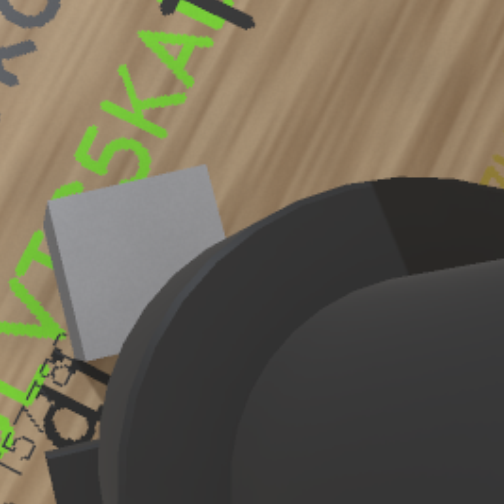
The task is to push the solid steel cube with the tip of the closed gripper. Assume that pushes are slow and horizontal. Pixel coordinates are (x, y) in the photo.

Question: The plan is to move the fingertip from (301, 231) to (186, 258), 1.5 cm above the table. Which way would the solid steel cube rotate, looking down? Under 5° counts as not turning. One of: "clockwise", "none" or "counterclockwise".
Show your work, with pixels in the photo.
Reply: In the photo, it goes mostly left.
The center of mass is at (135, 269).
The push's line passes through the center of mass.
Pushing left, through the center of mass, slides it with almost no turn.
Answer: none
